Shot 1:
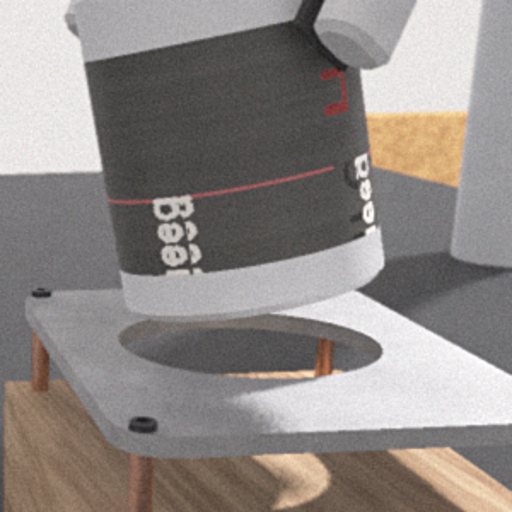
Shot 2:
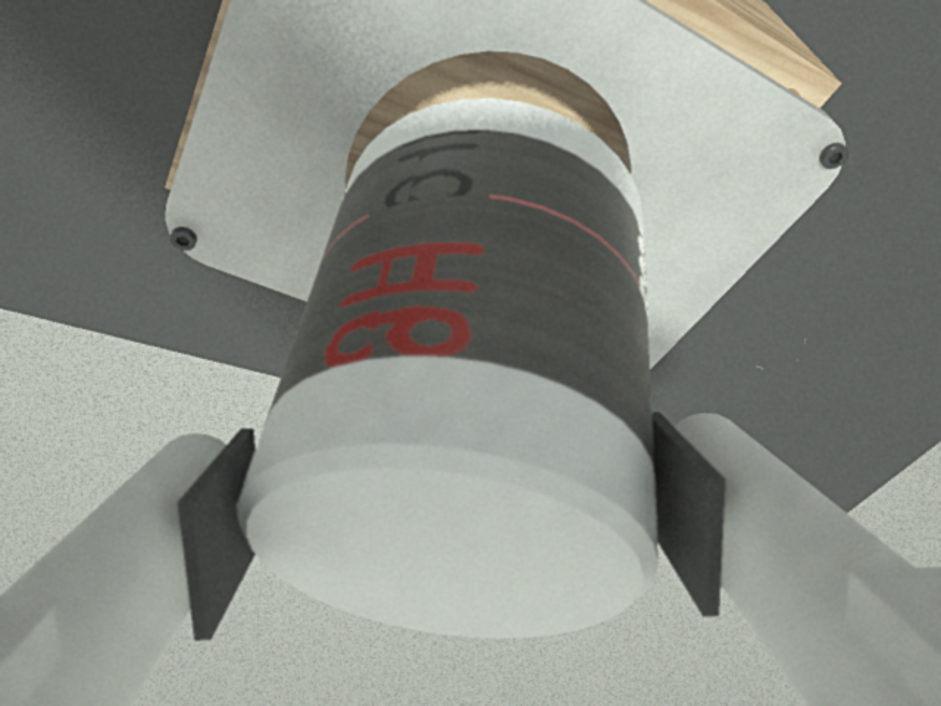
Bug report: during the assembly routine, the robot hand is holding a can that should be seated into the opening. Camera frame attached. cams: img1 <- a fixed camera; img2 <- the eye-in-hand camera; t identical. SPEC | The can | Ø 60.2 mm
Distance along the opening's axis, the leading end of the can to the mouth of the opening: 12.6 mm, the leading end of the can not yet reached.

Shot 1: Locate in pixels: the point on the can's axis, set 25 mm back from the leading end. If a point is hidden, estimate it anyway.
(237, 185)

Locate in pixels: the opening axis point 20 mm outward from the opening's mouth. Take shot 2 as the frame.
(495, 247)

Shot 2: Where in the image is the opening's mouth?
(488, 193)

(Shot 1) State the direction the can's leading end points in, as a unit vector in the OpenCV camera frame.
[0.20, 0.95, 0.24]

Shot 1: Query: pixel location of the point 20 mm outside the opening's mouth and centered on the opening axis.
(253, 259)

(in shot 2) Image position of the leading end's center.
(492, 224)

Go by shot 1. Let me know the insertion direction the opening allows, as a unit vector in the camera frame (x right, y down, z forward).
[0.00, 0.95, 0.30]

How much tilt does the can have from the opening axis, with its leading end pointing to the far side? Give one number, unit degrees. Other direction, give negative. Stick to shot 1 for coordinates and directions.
-1

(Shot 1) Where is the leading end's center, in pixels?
(253, 290)

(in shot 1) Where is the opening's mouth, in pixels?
(248, 341)

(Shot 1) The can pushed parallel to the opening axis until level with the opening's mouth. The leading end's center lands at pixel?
(249, 341)

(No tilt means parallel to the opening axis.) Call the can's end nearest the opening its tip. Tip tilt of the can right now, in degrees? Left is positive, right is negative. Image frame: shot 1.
-12°

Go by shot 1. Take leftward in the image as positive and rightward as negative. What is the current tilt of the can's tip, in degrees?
-12°

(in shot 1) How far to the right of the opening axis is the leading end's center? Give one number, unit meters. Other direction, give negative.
0.000

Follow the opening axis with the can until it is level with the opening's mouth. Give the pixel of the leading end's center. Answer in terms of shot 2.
(488, 191)

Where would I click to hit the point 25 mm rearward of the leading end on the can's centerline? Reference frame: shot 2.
(479, 314)
